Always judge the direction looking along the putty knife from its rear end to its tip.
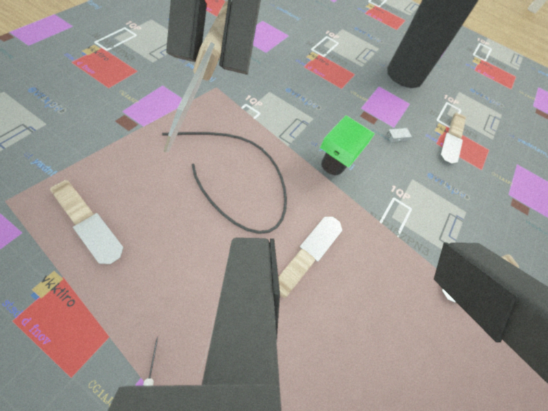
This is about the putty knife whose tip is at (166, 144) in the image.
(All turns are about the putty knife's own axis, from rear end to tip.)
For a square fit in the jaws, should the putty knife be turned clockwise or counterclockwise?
Clockwise
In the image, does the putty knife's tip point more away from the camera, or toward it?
Toward
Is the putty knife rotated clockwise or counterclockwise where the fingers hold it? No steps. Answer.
Counterclockwise
